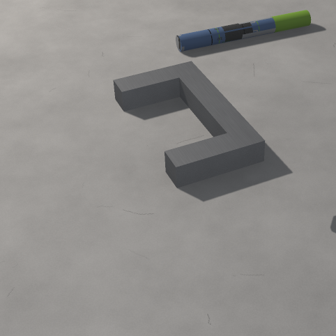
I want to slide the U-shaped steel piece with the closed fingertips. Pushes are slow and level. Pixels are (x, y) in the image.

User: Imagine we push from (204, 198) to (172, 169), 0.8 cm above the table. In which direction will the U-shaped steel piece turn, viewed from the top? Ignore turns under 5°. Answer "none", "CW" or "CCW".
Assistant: CW
